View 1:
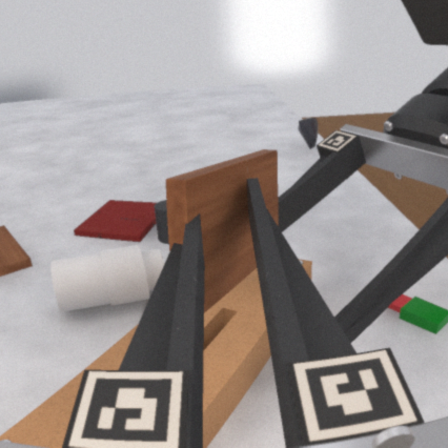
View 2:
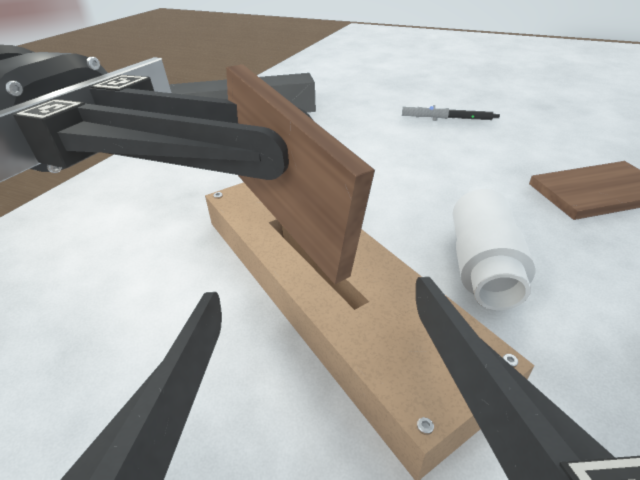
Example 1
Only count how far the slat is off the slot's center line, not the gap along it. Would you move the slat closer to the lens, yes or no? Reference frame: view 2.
No
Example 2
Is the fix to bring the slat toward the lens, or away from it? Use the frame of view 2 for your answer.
Away from the lens, 17 mm.
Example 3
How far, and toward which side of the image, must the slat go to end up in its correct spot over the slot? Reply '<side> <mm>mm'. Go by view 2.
right 10mm
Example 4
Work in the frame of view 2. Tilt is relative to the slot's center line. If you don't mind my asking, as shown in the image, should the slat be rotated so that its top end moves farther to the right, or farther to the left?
Its top end should move 7° farther to the left.
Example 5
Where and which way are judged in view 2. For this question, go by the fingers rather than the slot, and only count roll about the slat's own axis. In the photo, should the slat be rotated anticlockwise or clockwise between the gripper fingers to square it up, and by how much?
It should be rotated 27° anticlockwise between the fingers.
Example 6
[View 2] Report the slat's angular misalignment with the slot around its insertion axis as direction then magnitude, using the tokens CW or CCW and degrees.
CCW 2
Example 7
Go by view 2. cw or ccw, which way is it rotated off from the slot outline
ccw
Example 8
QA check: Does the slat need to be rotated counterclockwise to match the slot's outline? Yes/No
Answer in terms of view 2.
No
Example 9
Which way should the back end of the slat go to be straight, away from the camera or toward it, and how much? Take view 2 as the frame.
Away from the camera, 6 degrees.
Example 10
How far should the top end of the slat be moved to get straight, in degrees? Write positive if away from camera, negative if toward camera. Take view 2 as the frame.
+6°
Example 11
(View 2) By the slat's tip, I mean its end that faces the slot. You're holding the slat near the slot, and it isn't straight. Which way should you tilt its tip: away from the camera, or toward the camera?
toward
